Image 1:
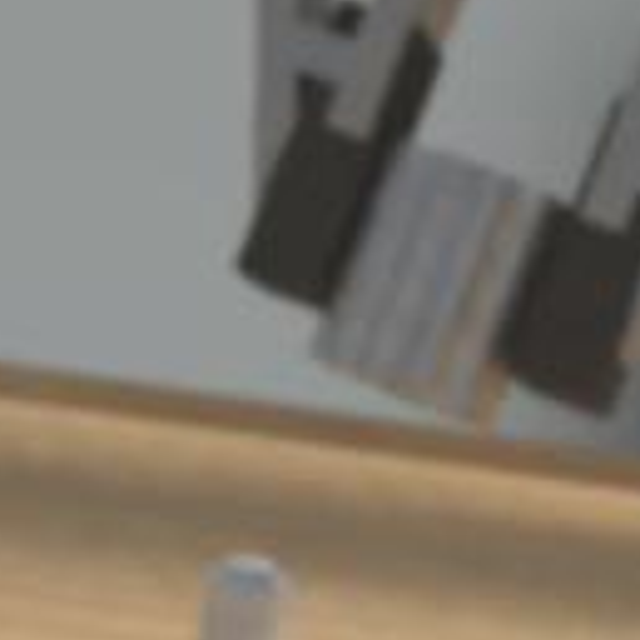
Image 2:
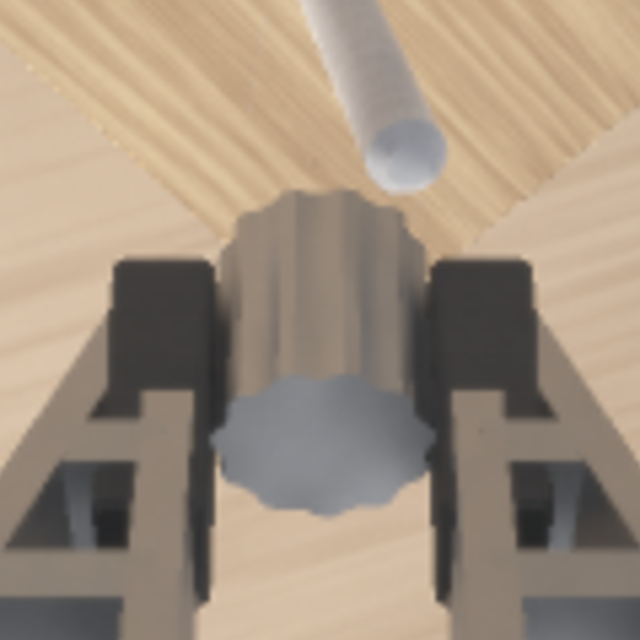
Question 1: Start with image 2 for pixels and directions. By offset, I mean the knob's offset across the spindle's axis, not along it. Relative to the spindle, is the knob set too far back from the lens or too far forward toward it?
Too far forward toward the lens, 4.5 mm.
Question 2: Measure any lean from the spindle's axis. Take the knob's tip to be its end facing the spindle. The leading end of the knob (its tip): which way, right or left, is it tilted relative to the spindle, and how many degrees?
Right, 14.1°
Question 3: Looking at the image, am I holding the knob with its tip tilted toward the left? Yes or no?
No
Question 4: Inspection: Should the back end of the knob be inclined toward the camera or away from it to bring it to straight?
The back end should be inclined 9.8° toward the camera.
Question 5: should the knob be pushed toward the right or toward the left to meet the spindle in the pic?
toward the right
